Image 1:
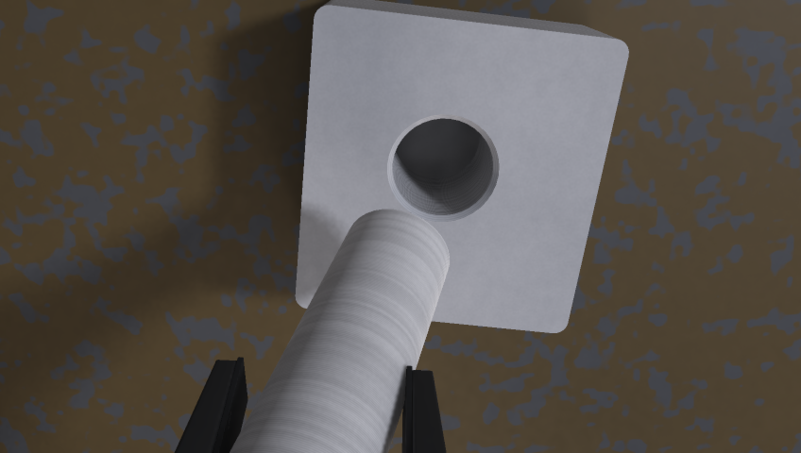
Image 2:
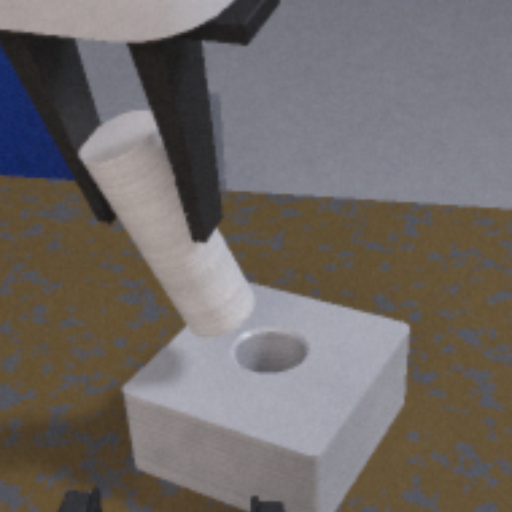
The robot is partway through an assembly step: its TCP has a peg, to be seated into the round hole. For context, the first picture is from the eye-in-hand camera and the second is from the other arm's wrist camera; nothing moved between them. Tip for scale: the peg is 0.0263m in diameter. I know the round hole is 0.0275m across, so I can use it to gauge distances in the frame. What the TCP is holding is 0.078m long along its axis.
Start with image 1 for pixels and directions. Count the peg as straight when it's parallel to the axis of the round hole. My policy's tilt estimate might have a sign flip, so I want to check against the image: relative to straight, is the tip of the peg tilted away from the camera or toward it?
The tip is tilted toward the camera.

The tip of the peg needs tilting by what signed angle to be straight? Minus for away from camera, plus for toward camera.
-14.2°

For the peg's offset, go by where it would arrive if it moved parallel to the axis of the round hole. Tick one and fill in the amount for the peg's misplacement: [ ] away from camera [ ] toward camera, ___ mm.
Away from camera, 13 mm

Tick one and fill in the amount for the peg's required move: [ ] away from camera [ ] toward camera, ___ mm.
Toward camera, 13 mm
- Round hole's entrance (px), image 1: (443, 169)
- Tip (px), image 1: (397, 252)
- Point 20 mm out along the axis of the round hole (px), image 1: (447, 193)
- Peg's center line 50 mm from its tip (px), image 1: (329, 411)
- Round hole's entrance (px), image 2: (269, 349)
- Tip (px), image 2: (221, 310)
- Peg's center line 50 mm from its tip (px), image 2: (158, 205)
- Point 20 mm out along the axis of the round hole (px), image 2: (267, 305)
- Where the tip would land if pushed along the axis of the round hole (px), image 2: (225, 363)
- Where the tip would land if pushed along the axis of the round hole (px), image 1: (397, 218)

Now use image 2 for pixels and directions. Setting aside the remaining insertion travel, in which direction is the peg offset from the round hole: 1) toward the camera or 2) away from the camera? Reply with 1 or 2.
1

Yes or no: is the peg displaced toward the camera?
Yes
